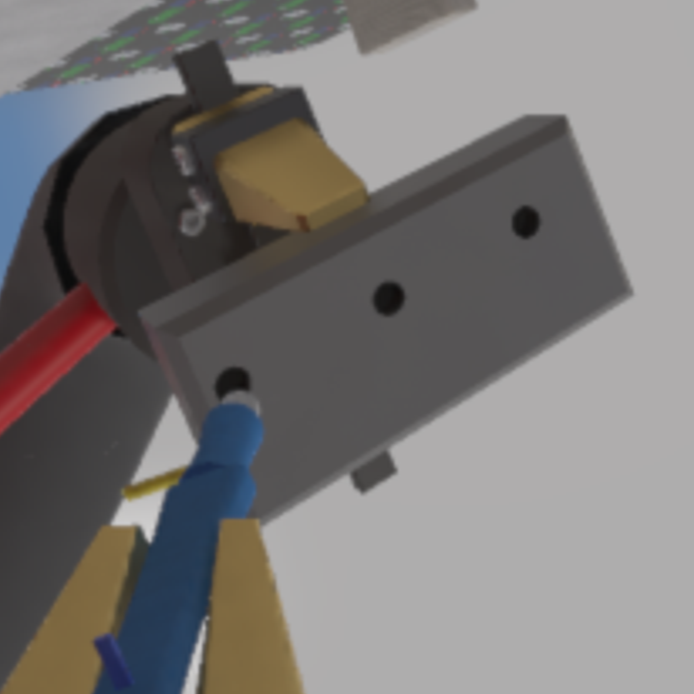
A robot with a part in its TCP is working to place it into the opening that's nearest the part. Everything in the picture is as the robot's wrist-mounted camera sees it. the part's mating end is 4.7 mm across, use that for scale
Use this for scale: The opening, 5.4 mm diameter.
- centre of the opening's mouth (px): [233, 385]
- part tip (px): [240, 408]
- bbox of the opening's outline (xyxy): [214, 366, 251, 404]
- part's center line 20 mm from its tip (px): [205, 506]
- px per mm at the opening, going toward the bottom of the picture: 7.1
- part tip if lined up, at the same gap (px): [288, 435]
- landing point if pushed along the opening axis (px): [192, 362]
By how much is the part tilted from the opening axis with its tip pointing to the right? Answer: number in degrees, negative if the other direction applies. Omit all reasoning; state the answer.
24.5
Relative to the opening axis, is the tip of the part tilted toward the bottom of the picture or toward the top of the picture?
up
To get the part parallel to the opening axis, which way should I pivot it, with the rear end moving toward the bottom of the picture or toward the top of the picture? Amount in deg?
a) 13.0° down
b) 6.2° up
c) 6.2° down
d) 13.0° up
d
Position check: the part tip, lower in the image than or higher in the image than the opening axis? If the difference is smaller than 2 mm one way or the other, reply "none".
higher
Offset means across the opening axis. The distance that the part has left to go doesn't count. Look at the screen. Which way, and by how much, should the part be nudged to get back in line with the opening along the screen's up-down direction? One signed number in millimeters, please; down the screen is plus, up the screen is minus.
+4 mm
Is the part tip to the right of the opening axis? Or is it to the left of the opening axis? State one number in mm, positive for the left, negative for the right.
6
